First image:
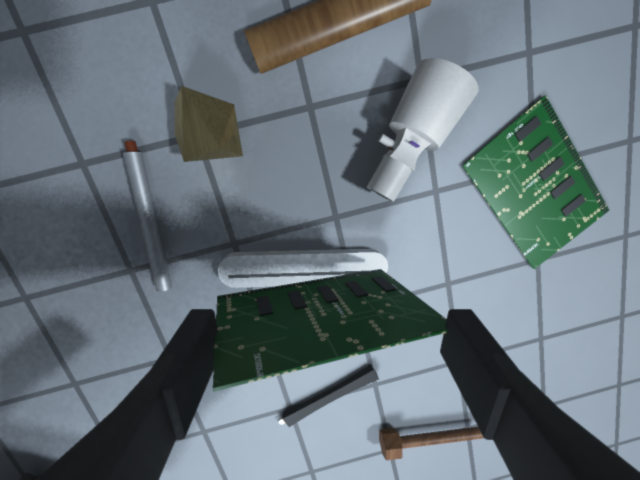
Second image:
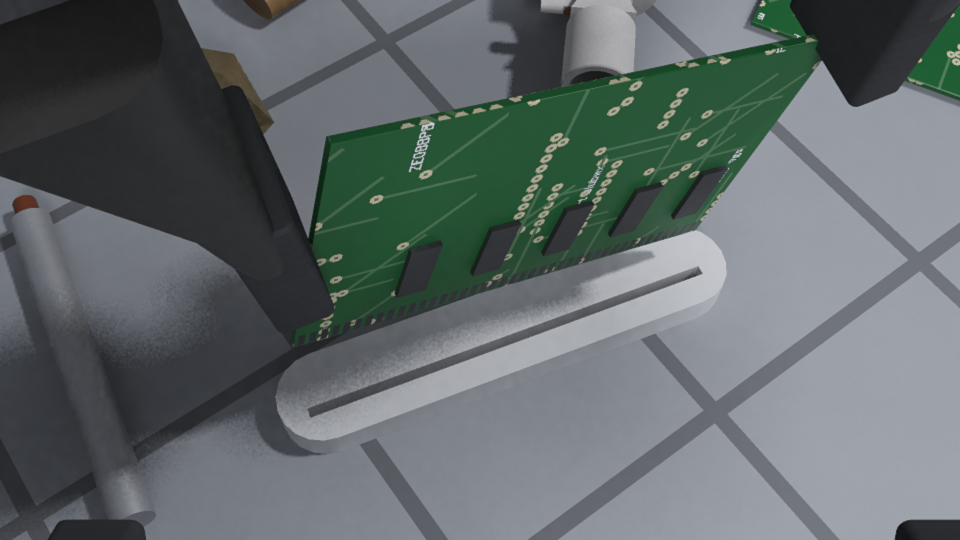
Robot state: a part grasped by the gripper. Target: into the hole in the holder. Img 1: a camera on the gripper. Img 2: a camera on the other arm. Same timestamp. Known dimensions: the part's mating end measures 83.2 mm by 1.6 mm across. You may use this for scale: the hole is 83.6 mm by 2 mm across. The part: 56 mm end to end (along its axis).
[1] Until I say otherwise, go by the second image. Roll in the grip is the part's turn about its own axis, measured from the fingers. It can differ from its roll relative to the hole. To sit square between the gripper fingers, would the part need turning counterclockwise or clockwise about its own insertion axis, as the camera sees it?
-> Clockwise
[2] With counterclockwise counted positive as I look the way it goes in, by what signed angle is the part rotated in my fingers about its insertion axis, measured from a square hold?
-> 2°
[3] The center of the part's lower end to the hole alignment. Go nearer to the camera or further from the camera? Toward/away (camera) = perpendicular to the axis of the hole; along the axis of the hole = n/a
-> nearer
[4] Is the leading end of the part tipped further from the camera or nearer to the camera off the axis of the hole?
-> nearer
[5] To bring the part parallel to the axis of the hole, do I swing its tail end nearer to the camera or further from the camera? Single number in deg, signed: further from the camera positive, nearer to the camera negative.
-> -3
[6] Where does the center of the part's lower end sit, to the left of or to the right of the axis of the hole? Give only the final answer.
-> left
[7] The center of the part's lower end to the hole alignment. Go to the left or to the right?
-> right
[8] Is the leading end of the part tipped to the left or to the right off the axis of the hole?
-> left
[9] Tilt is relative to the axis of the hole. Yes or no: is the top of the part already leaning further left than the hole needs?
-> no
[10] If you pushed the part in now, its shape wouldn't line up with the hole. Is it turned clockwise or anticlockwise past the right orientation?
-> It's turned anticlockwise past it.
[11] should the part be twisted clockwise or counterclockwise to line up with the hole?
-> clockwise
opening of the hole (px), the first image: (304, 274)
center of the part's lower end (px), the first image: (305, 282)
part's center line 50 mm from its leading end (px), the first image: (343, 344)
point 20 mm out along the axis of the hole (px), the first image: (306, 288)
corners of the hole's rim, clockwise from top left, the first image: (230, 274), (374, 270), (374, 273), (231, 278)
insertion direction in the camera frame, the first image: [-0.09, -0.25, 0.96]
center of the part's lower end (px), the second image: (509, 280)
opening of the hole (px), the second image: (512, 338)
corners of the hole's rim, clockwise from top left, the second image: (314, 405), (691, 268), (696, 276), (318, 414)
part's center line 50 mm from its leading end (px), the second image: (598, 105)
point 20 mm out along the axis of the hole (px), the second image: (516, 290)
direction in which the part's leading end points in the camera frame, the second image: [-0.23, 0.51, 0.83]
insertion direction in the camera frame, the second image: [-0.01, 0.49, 0.87]
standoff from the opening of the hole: 18.6 mm
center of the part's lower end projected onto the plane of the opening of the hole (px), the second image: (506, 326)
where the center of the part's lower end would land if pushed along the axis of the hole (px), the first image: (304, 269)
